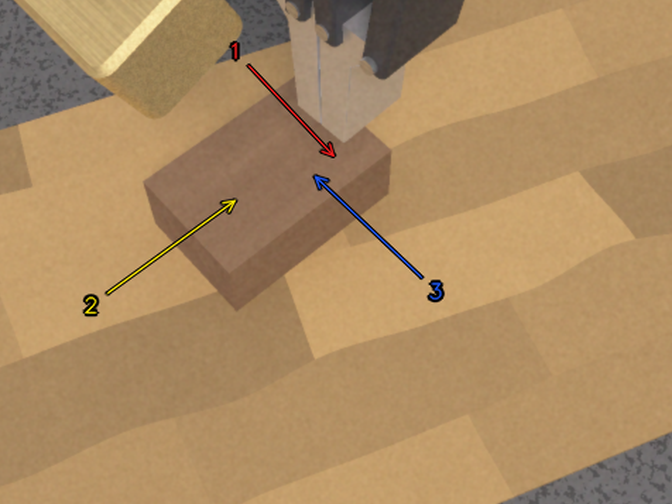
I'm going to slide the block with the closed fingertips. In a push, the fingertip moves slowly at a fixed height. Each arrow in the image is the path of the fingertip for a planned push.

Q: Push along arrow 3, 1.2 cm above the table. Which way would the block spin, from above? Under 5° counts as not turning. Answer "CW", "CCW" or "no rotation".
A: CCW
